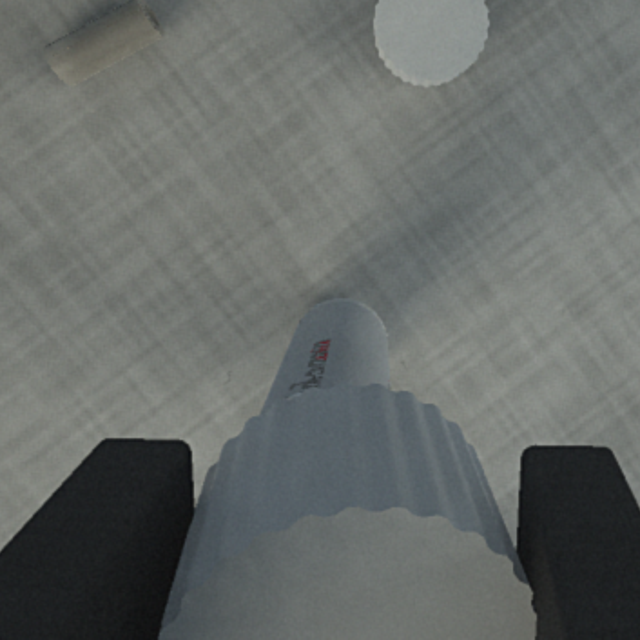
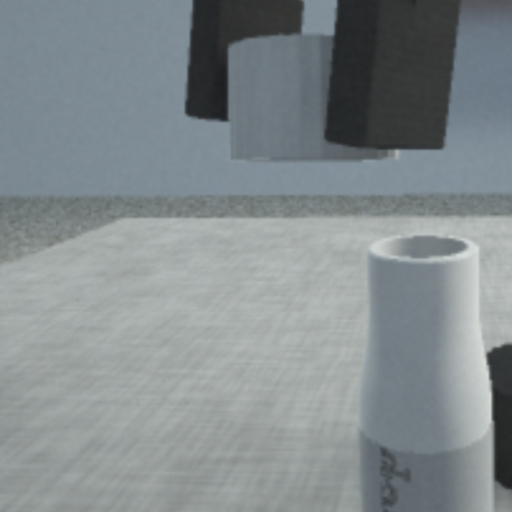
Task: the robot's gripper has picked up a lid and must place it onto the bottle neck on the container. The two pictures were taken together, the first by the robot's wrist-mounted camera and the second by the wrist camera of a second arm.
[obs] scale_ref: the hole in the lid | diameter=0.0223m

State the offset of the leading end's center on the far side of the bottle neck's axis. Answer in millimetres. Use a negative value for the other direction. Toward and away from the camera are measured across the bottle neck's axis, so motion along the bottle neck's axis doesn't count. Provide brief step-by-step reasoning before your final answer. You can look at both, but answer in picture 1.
Picture 1: leading end at (346, 516), bottle neck at (298, 589)
Picture 2: leading end at (315, 159), bottle neck at (422, 246)
Let g be the gap along the axis, d the offset away from picture 1's camera, and s the offset to the right in picture 1
s ≈ 4.0 mm
In picture 1 it looks -6.3 mm out along the axis: 0.58 g + 0.81 d - 0.03 s = -6.3
In picture 2 it looks 14.4 mm out along the axis: 0.97 g + 0.16 d + 0.18 s = 14.4
Solving: g = 17.4 mm, d = -20.1 mm
=> -20.1
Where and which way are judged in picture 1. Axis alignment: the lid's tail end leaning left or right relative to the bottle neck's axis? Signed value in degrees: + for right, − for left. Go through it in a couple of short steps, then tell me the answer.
Leading end at (346, 516)
10 mm back along its center line: (350, 597)
If it were straight, that would be at (340, 586)
The difference has a component of 11.2 px right
At about 12.5 px/mm, that's 11.2 / 12.5 = 0.9 mm
Its tail end leans asin(0.9 / 10) = 5° that way, so its leading end points left
=> 5
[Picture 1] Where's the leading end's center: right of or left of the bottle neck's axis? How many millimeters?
4.0 mm right
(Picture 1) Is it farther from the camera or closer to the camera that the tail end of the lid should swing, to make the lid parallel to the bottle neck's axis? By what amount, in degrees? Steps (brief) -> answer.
Leading end at (346, 516)
10 mm back along its center line: (350, 597)
If it were straight, that would be at (340, 586)
The difference has a component of 10.8 px farther from the camera
At about 11.87 px/mm, that's 10.8 / 11.87 = 0.9 mm
Its tail end leans asin(0.9 / 10) = 5° that way, so its leading end points closer to the camera
=> 5 degrees closer
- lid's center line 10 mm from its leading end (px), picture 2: (315, 99)
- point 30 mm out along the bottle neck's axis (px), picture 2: (420, 82)
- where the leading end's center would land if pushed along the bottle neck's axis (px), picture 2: (319, 263)
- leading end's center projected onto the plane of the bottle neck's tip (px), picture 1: (352, 435)
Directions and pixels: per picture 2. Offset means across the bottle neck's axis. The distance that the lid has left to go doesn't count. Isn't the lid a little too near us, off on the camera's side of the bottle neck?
Yes
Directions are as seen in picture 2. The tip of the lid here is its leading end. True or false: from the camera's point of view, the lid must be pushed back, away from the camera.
True
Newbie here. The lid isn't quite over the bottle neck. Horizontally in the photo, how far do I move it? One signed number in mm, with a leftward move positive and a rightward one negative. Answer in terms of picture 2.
-18.2 mm
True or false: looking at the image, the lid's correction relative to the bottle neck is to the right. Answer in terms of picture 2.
True
